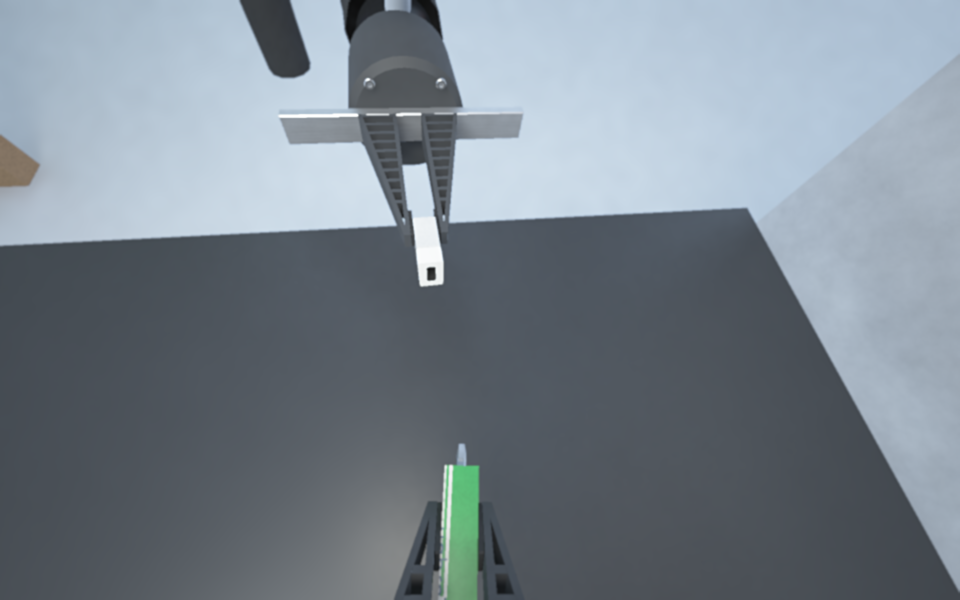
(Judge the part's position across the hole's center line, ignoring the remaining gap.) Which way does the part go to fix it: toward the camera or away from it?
Toward the camera, 1.1 mm.

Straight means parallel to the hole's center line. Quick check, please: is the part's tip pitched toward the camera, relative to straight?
Yes

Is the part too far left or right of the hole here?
right

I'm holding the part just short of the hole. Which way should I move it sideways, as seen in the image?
Left.

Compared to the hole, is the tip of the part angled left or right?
Right.

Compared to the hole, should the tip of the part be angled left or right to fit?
Left.
